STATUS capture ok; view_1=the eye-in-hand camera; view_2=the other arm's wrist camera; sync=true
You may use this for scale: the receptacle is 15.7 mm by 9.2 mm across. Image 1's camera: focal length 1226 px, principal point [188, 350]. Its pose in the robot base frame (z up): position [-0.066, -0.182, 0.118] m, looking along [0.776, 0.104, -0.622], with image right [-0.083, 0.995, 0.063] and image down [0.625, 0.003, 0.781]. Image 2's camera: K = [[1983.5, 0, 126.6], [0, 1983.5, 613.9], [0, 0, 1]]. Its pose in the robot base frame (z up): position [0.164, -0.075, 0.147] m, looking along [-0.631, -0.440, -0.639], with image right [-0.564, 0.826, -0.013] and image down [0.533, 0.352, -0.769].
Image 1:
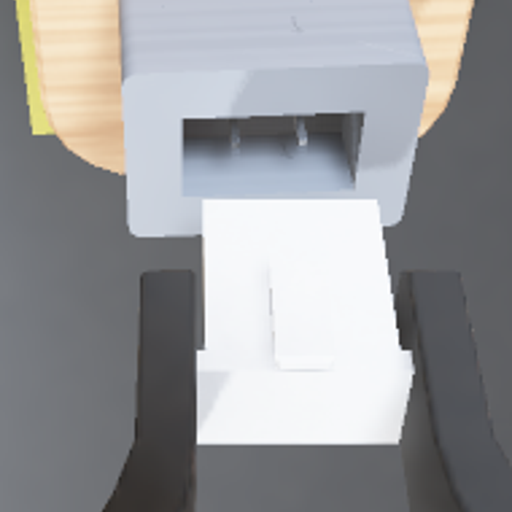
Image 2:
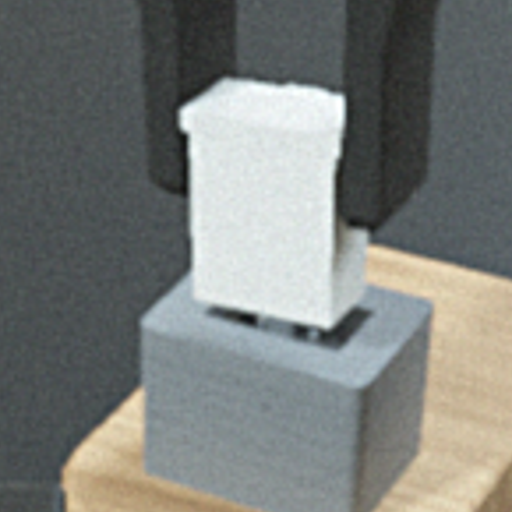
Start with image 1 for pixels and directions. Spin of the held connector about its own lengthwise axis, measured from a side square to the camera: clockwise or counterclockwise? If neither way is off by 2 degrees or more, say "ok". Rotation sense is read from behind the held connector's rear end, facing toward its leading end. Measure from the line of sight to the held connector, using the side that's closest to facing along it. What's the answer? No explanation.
clockwise
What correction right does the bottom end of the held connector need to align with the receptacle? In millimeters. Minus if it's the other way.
-0.4
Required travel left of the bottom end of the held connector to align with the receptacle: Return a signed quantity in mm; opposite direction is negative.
0.4
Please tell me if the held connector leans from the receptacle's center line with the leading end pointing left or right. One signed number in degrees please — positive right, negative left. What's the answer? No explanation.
3
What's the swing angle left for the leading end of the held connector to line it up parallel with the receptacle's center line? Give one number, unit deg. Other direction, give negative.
3
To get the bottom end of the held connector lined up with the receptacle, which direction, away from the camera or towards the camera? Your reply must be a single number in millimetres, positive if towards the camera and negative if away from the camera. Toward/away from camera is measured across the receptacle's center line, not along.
5.1
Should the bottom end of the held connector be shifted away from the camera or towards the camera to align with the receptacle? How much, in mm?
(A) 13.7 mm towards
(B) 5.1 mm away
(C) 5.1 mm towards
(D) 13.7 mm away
C
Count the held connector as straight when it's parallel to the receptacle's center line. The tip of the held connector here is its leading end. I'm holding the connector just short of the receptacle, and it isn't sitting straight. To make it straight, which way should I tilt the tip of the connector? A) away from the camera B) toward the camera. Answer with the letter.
B
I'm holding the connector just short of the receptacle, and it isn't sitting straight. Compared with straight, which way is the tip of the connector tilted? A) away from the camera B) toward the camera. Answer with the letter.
A
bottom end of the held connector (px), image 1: [287, 233]
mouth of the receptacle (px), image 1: [271, 155]
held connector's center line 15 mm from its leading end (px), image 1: [297, 359]
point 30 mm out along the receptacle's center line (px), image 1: [313, 435]
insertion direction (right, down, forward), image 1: [-0.06, -0.78, 0.62]
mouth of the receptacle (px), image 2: [288, 312]
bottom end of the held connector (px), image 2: [279, 297]
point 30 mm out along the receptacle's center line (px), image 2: [301, 39]
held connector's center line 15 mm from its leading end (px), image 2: [280, 157]
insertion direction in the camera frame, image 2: [0.01, 0.77, 0.64]
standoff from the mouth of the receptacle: 4.7 mm
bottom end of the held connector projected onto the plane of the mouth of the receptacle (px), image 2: [278, 337]
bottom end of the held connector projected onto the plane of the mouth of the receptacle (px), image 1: [281, 195]
